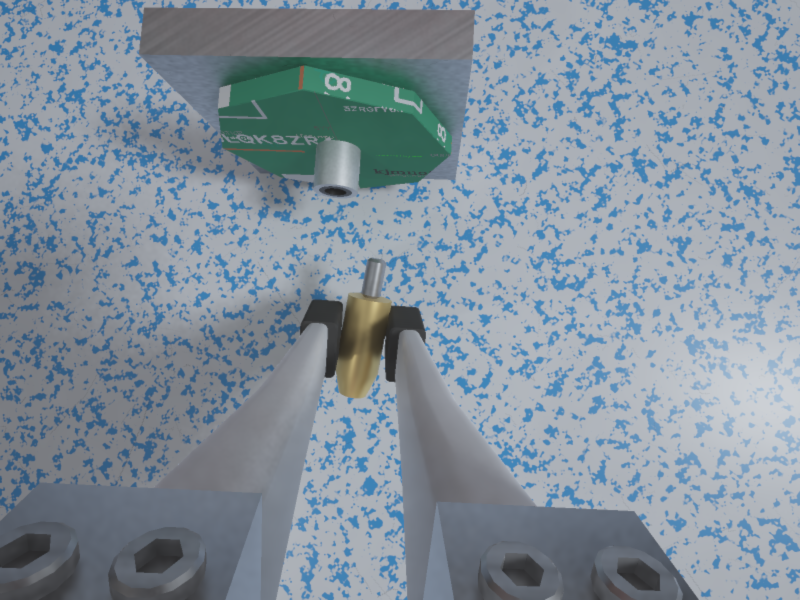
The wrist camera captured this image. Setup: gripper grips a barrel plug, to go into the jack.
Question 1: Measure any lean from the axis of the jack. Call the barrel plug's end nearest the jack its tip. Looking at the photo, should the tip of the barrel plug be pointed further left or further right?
It should be pointed further left.
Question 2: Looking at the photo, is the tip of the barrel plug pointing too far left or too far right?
It's pointing too far right.
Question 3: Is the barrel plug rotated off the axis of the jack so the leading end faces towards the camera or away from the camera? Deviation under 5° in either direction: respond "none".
Towards
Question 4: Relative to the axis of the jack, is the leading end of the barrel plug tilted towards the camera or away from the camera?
Towards
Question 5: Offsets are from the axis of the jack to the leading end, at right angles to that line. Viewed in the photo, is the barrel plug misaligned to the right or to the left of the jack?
Right
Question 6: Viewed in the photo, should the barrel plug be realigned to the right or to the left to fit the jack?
Left
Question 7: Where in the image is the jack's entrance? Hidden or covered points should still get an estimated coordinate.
(335, 191)
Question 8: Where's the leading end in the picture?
(377, 258)
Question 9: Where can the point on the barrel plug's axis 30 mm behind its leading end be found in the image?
(358, 361)
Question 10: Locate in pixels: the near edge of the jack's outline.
(335, 188)
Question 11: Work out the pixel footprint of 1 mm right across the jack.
3.7
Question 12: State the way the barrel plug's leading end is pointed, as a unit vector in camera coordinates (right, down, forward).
[0.19, -0.97, -0.15]
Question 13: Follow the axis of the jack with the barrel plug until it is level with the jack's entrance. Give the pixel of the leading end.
(381, 196)
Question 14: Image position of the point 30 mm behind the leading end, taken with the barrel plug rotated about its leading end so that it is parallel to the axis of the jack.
(370, 367)
